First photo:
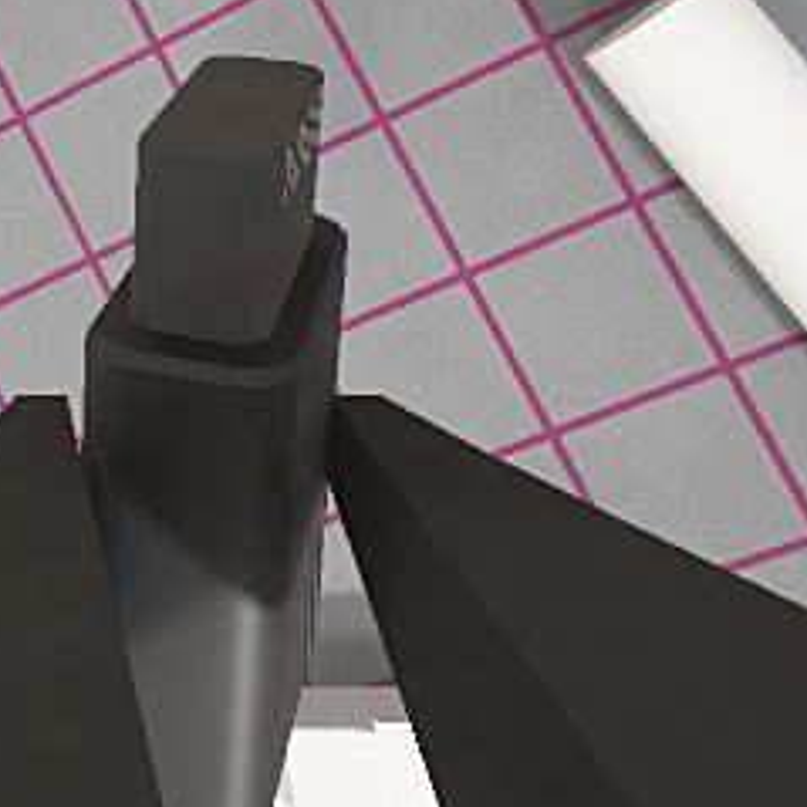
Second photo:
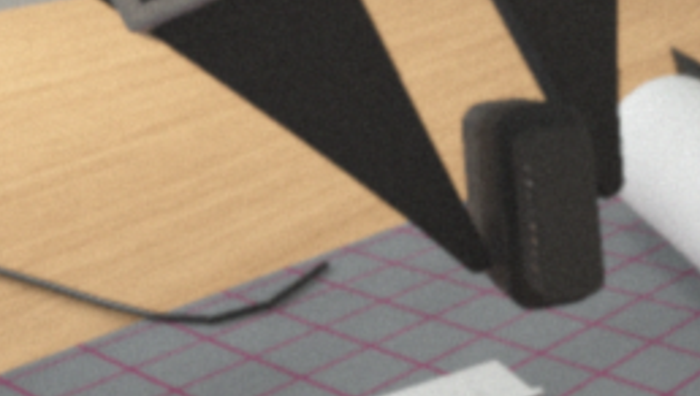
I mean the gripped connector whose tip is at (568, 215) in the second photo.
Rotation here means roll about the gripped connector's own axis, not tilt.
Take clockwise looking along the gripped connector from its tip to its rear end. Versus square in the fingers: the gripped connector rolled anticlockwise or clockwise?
Clockwise
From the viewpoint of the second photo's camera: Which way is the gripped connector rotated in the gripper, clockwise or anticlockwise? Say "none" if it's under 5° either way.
Clockwise
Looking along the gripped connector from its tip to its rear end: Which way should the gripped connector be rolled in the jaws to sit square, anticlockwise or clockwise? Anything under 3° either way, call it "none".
Anticlockwise
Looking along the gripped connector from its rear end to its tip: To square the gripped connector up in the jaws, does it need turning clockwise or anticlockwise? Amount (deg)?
22° clockwise
